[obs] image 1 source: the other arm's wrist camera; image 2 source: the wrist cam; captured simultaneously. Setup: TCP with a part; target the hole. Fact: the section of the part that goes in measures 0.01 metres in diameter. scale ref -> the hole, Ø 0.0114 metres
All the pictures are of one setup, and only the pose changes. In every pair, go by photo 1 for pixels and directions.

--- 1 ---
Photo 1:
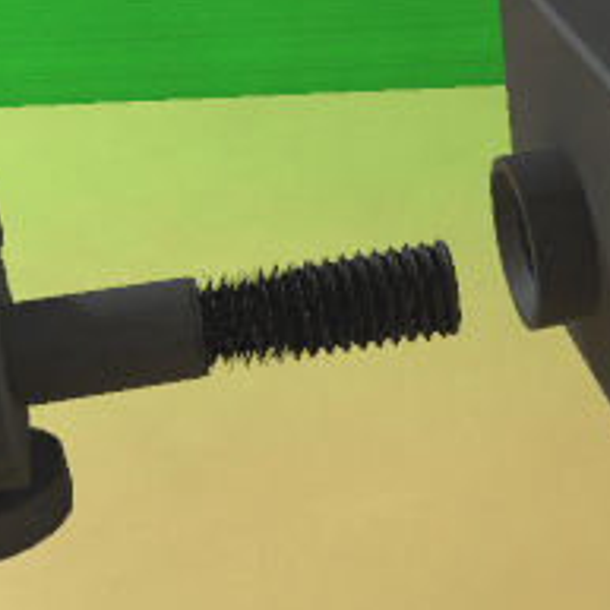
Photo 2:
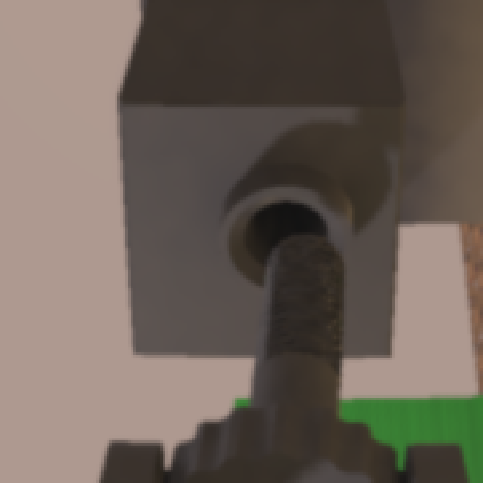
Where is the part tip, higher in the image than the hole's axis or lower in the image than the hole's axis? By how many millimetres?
2.9 mm lower
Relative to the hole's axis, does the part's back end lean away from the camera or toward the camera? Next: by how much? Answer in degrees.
2° toward
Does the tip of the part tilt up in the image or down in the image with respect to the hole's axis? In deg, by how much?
3° down
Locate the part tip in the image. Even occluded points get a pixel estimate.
(449, 287)
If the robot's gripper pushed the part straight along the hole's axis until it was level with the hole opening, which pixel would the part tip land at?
(519, 272)

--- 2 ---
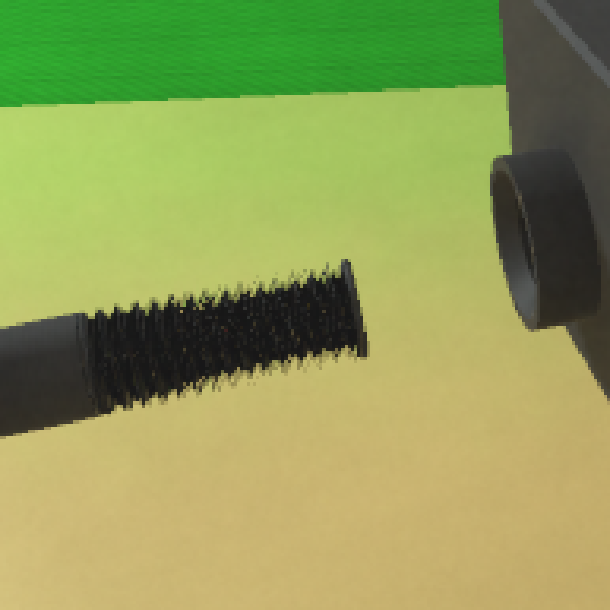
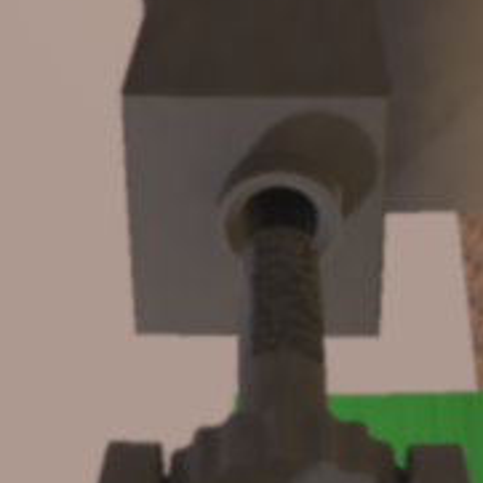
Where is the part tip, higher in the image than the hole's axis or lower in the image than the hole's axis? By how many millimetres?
3.1 mm lower
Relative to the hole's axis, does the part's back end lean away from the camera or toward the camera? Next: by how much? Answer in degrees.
2° away
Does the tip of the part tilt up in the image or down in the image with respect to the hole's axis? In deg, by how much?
0°
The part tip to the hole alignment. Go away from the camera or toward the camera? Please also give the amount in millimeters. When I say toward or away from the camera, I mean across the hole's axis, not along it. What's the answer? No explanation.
5.0 mm away
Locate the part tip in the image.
(358, 308)
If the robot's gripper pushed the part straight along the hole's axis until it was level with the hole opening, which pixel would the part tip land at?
(530, 272)

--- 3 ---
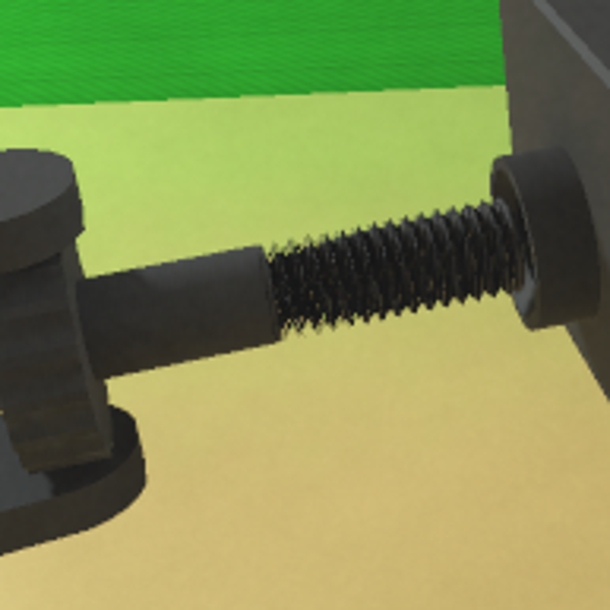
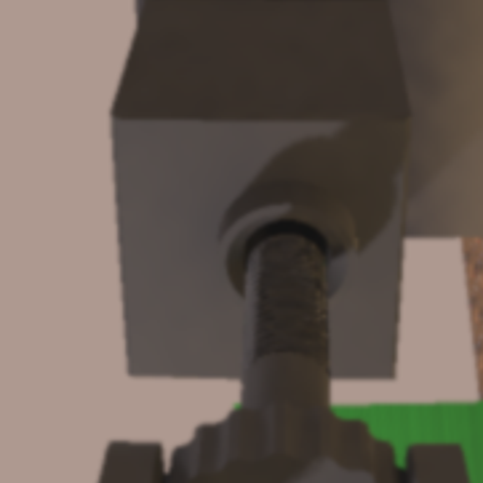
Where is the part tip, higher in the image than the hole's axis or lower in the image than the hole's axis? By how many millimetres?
0.0 mm
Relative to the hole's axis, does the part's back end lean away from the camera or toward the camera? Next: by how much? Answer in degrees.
0°
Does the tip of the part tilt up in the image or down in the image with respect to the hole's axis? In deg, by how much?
0°
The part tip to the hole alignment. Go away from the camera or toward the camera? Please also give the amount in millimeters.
0.0 mm
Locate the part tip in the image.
(512, 244)
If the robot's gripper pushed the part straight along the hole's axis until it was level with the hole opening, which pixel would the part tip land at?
(513, 244)
